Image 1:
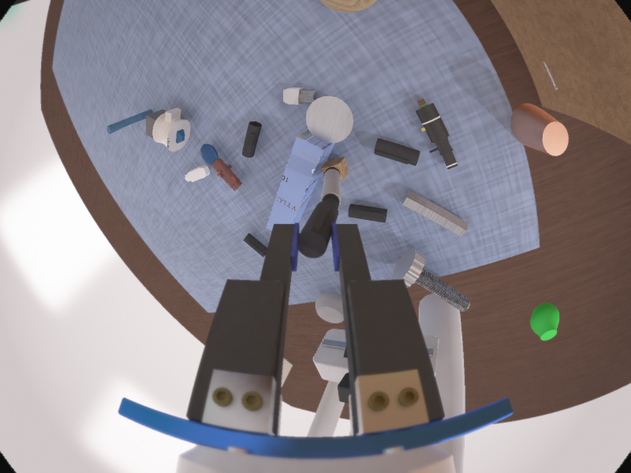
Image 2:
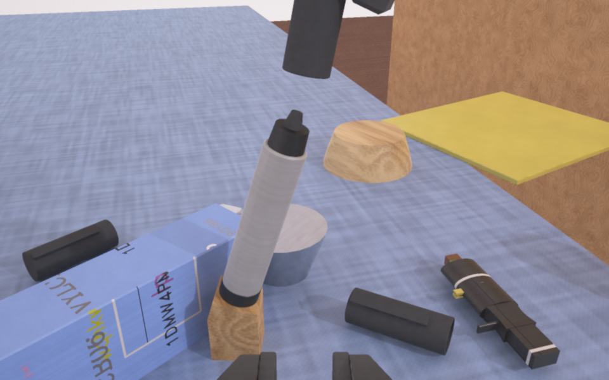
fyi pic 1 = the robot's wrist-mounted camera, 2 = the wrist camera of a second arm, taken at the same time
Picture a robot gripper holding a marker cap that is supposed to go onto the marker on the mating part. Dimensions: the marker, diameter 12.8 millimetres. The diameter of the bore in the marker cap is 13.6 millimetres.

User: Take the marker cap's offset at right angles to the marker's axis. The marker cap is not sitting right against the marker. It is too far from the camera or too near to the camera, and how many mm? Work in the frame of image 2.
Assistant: Too far from the camera, by 4 mm.
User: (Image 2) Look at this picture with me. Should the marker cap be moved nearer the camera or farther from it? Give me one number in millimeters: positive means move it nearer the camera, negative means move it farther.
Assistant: +4 mm
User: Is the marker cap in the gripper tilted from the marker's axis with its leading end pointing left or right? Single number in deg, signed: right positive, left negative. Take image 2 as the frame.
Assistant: 7
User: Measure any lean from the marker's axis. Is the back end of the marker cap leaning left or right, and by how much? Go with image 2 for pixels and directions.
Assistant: Left, 7°
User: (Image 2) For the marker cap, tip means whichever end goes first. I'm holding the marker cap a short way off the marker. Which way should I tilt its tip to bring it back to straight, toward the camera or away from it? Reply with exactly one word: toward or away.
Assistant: away
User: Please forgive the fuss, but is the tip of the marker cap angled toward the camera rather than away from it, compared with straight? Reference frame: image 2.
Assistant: Yes
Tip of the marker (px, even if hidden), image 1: (330, 209)
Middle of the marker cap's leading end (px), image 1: (326, 211)
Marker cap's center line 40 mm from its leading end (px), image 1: (312, 242)
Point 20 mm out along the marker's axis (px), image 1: (329, 223)
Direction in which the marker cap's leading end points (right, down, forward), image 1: [0.22, -0.48, 0.85]
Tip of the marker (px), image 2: (297, 112)
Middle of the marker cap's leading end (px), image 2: (305, 73)
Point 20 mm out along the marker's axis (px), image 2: (316, 52)
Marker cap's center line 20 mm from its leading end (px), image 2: (318, 7)
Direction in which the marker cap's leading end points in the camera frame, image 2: [-0.19, 0.91, 0.36]
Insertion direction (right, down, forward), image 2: [-0.30, 0.84, 0.45]
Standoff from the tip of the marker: 12 mm
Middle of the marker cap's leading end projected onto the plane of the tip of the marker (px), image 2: (295, 106)
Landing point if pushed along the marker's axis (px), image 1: (327, 203)
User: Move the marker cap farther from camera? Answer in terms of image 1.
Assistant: Yes
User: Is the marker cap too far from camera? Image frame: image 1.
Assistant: No
